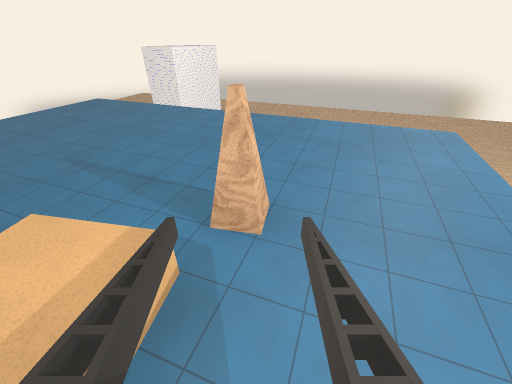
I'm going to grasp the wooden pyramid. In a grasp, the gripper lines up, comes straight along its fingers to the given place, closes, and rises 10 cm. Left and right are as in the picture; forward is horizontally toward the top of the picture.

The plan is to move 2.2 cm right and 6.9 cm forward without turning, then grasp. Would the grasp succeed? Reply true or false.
false

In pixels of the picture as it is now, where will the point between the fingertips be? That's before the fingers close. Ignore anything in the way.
(270, 172)

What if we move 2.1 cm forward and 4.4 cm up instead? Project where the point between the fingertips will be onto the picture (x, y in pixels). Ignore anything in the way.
(238, 142)

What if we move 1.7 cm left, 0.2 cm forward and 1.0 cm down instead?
(212, 237)

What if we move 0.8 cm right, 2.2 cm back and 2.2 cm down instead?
(252, 282)

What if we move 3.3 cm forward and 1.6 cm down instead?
(242, 214)
